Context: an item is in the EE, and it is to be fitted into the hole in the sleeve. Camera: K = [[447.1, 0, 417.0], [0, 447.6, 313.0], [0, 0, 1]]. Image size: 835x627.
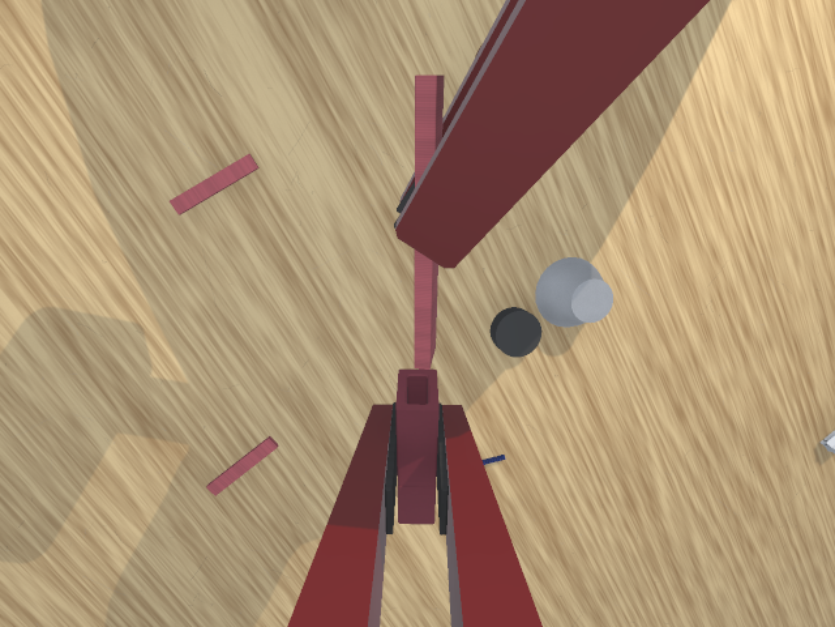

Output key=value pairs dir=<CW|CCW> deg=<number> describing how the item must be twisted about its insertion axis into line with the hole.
dir=CCW deg=9.8
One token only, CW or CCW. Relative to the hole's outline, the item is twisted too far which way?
CW
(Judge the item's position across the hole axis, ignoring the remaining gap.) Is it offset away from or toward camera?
Away
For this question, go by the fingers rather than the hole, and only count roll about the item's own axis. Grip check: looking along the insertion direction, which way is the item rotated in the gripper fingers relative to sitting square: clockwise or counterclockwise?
Clockwise
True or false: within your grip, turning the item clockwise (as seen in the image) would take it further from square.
True
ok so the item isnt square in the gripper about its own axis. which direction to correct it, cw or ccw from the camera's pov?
ccw
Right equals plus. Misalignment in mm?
1.6 mm
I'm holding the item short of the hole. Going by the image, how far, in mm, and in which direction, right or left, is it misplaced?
1.6 mm, right
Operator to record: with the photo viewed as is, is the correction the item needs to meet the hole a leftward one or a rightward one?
Leftward
